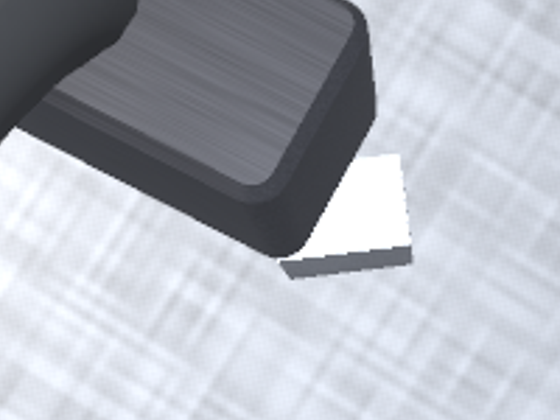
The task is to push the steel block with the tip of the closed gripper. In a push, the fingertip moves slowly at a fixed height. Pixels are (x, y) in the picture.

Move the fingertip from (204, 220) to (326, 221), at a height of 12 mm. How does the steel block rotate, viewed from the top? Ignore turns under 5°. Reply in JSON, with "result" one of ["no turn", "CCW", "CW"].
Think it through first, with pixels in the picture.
In the picture, it goes mostly right.
The center of mass is at (342, 219).
The push's line passes through the center of mass.
Pushing right, through the center of mass, slides it with almost no turn.
Answer: {"result": "no turn"}
